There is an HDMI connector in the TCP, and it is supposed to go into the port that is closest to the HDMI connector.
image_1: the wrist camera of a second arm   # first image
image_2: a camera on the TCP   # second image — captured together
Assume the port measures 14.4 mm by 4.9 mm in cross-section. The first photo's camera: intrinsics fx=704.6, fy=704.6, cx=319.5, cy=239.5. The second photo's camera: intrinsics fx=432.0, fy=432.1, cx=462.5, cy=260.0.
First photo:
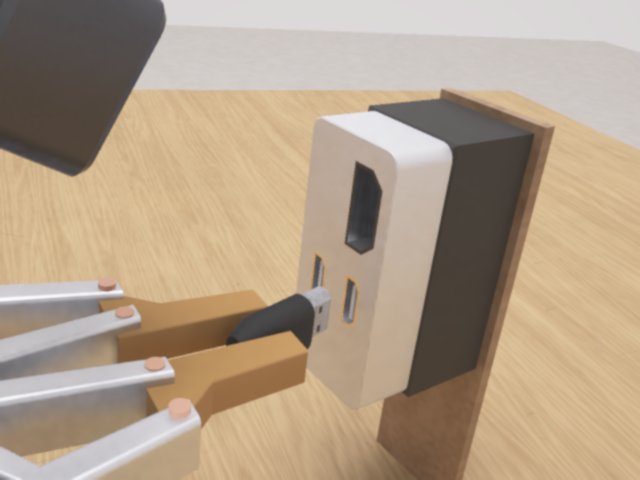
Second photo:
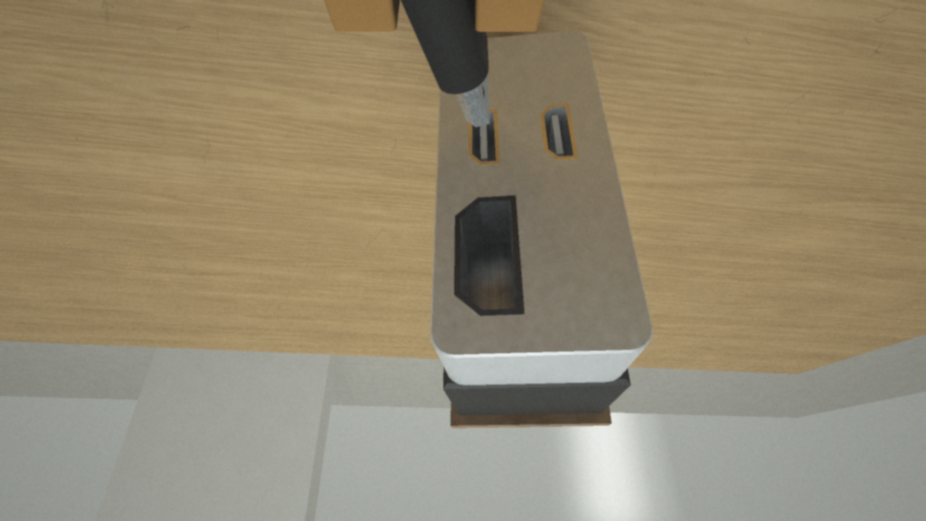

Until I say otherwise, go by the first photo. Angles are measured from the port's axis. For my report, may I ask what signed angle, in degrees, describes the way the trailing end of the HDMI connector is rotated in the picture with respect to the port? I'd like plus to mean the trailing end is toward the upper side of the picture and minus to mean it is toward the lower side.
-7.7°
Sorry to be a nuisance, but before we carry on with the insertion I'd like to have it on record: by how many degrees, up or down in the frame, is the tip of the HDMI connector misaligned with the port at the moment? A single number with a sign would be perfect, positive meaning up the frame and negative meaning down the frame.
+7.7°
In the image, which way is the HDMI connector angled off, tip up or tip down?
Tip up
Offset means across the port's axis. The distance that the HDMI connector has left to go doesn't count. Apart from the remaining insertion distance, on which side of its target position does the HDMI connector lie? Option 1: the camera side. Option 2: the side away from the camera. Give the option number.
1
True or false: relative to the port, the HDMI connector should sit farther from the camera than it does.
True
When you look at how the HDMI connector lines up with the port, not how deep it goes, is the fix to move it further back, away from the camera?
Yes
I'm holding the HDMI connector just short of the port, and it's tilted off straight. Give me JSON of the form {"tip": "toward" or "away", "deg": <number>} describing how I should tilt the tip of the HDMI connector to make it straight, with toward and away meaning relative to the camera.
{"tip": "toward", "deg": 9.6}
